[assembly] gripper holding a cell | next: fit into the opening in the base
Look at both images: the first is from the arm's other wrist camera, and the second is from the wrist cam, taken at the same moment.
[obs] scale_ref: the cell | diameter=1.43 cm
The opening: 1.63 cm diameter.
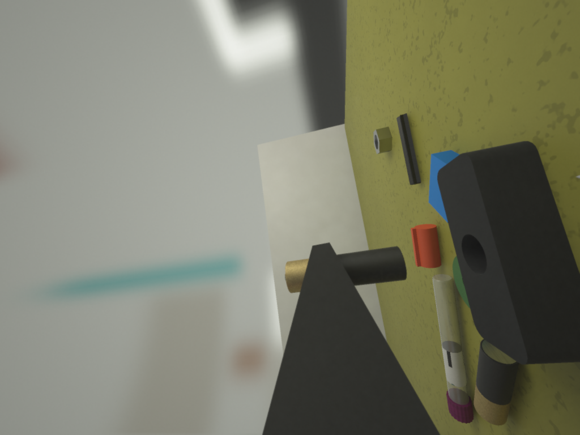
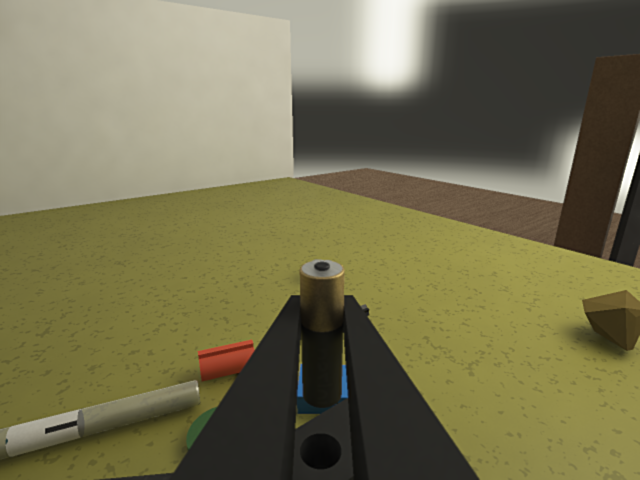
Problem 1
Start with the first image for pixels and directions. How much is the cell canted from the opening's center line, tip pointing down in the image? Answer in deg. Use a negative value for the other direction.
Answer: 0
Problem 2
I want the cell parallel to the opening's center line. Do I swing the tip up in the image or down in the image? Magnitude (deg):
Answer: 0°
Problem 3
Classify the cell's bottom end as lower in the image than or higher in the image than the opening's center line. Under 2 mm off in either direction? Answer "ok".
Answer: ok
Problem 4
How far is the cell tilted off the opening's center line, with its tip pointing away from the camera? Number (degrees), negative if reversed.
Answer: 0
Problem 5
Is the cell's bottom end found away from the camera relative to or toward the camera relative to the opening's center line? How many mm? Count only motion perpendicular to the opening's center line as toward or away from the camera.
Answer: toward, 0.6 mm
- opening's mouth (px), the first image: [473, 254]
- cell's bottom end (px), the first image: [401, 262]
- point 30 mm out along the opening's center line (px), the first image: [395, 263]
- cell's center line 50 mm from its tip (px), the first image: [288, 277]
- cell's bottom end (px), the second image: [322, 393]
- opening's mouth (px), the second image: [320, 450]
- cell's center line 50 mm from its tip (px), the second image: [322, 268]
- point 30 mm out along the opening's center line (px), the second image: [320, 388]
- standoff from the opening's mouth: 27.8 mm
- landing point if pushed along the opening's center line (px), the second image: [322, 451]
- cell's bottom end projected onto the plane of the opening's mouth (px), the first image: [473, 253]
